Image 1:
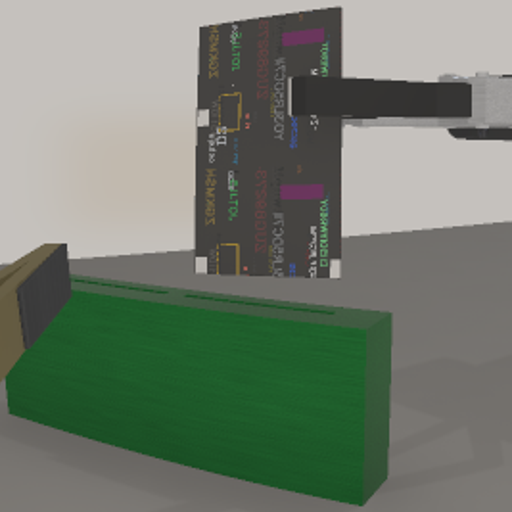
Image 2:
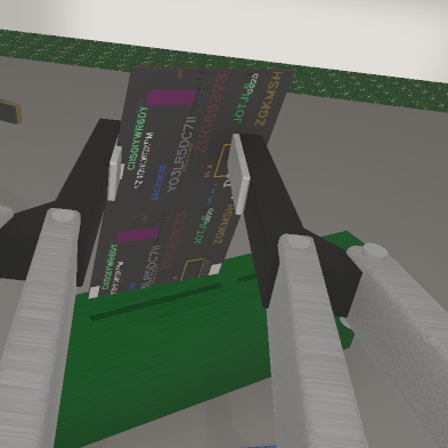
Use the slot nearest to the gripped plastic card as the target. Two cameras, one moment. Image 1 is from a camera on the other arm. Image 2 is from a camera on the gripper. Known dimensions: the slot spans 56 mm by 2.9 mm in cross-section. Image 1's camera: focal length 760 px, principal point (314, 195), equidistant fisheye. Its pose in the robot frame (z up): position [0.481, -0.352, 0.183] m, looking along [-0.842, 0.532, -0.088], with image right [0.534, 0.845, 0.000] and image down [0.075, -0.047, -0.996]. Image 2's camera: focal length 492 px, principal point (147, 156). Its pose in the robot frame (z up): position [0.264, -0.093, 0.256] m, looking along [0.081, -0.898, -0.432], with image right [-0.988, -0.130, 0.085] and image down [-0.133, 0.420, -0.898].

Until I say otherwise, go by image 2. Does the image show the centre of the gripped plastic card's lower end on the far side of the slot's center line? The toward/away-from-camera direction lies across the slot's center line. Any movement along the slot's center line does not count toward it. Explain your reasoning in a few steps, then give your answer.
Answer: Image 2: tip at (157, 284), slot at (159, 300)
Image 1: tip at (263, 276), slot at (255, 304)
Let g be the gap along the axis, d the offset away from image 2's camera, and s the offset to the right in image 2
s ≈ -1.6 mm
In image 2 it looks 5.4 mm out along the axis: 0.75 g + 0.66 d = 5.4
In image 1 it looks 9.0 mm out along the axis: 0.97 g - 0.11 d + 0.2 s = 9.0
Solving: g = 9.3 mm, d = -2.4 mm
=> no

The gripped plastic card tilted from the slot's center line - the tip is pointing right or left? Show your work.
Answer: Tip at (157, 284)
50 mm back along its center line: (189, 173)
If it were straight, that would be at (172, 163)
The difference has a component of 18.6 px right
At about 3.12 px/mm, that's 18.6 / 3.12 = 6.0 mm
Its rear end leans asin(6.0 / 50) = 7° that way, so its tip points left
=> left

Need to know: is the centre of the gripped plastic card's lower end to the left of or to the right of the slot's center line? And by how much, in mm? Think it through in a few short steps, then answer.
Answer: Tip at (157, 284), slot at (159, 300)
Gap along the axis ≈ 9.3 mm
Pushed straight in, it lands at (155, 304)
Its miss has a component of 4.3 px left
Scale that way ≈ 2.64 px/mm
Offset = 4.3 / 2.64 = 1.6 mm
=> left, 1.6 mm

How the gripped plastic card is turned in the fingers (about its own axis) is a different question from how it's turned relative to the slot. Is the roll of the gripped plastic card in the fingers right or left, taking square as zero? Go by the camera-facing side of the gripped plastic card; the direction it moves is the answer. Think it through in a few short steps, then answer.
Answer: Across its tip, its midline runs from (91, 297) to (215, 273)
Square in the fingers, that would run from (89, 270) to (224, 298)
So it's rolled about 28° right
=> right

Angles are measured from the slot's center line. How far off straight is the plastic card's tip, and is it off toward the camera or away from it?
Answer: 5°, away from the camera

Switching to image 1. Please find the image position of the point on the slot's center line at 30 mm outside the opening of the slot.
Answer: (254, 212)

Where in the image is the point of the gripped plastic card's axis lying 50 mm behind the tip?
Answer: (265, 122)

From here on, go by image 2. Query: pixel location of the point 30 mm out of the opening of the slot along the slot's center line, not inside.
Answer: (168, 235)

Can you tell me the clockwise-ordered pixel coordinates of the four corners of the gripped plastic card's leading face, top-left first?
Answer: (91, 296), (214, 272), (216, 274), (92, 298)

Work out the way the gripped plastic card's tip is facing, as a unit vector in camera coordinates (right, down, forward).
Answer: [-0.19, 0.84, 0.51]

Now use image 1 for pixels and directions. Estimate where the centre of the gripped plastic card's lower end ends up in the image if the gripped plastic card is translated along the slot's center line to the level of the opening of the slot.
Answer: (264, 304)
